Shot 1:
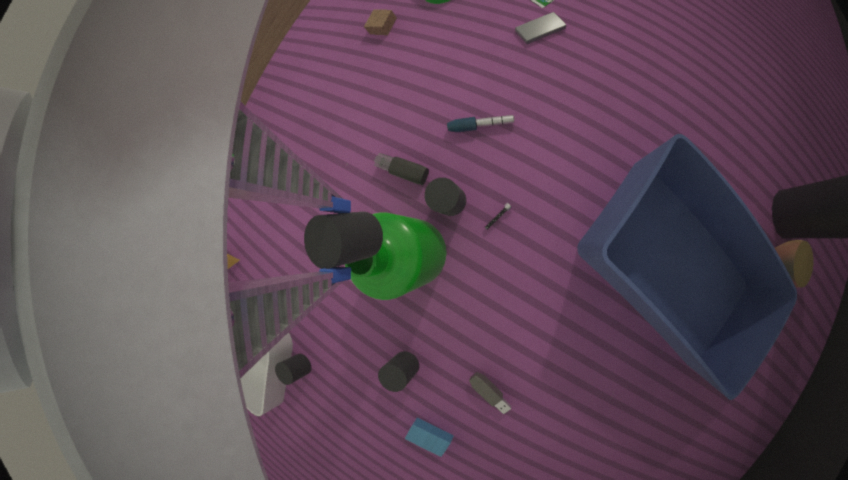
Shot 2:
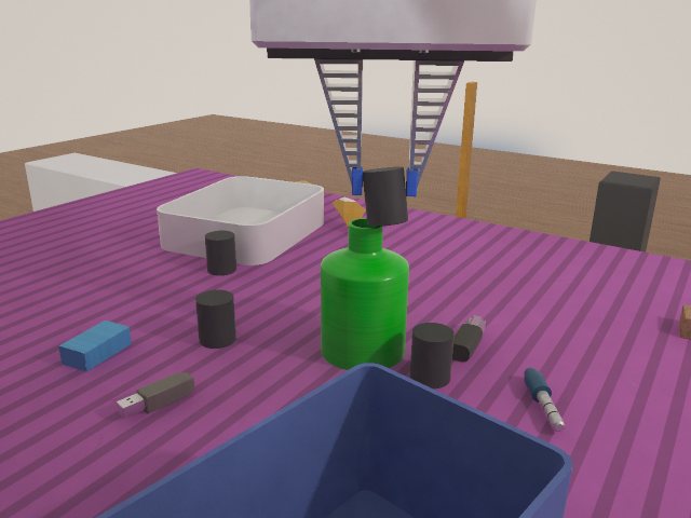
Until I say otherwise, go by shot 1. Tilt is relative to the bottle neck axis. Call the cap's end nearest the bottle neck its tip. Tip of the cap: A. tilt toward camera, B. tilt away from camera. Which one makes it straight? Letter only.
B
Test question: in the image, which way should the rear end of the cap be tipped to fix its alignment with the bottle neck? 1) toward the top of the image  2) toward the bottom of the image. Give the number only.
1
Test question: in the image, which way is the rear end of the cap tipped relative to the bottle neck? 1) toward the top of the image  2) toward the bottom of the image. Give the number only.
2
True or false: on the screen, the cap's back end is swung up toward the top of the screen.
False
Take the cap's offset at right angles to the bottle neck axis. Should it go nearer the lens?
No
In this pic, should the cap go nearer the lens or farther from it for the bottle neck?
Farther
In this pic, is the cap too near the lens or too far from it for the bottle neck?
Too near
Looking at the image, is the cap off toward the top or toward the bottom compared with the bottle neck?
It's off toward the top of the image.
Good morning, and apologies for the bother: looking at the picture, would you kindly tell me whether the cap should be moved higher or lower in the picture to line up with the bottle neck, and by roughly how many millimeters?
Lower, by 12.6 mm
